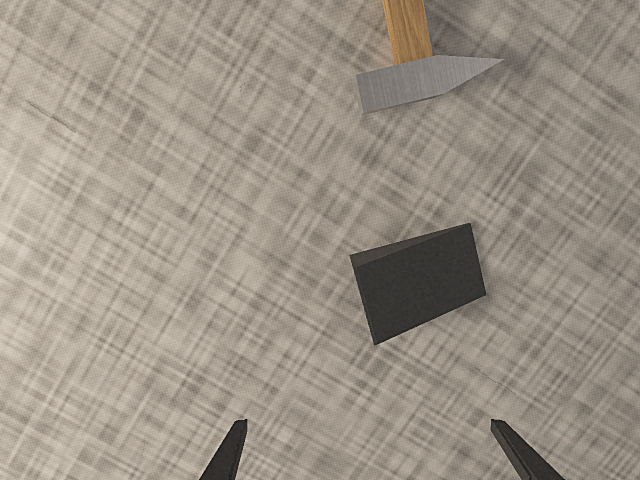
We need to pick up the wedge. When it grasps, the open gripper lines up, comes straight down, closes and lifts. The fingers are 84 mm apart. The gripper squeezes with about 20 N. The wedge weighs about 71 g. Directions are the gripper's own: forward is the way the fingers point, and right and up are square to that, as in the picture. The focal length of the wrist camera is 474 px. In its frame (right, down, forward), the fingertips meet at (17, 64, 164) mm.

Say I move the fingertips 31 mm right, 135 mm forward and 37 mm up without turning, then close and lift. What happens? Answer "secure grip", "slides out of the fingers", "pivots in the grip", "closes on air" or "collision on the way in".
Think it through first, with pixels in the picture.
Open fingertips: (328, 246) and (465, 246)
Their height above the table: 19 mm
Way in: clear.
The fingers overlap it by 5 mm from their tips.
They meet a corner or a slope.
That's too steep for friction to hold.
Answer: slides out of the fingers

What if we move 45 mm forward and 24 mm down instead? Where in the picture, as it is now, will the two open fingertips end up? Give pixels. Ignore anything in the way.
(263, 416) and (451, 416)

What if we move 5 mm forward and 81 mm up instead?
(243, 186) and (501, 186)

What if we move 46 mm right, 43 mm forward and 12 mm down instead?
(367, 393) and (557, 393)
